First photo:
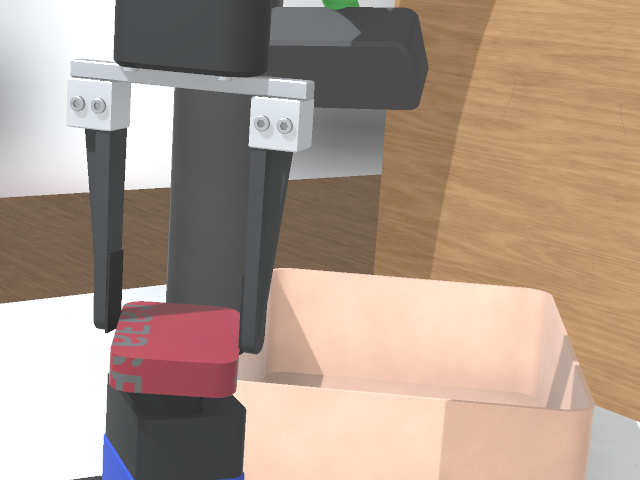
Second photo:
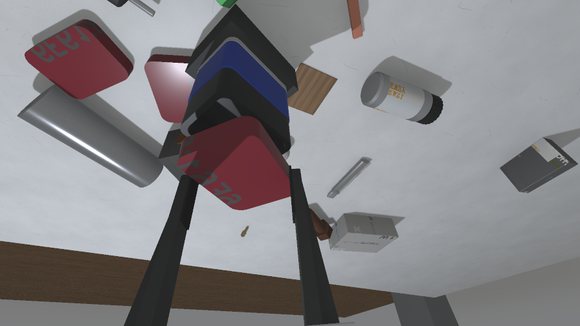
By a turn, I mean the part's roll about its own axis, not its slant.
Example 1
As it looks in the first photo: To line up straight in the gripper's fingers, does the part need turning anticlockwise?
No
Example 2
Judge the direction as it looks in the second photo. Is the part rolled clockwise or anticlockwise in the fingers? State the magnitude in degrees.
Anticlockwise, 21 deg
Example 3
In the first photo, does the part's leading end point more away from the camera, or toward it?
Away
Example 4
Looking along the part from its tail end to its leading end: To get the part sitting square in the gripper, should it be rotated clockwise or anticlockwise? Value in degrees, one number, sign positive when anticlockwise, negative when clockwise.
-21
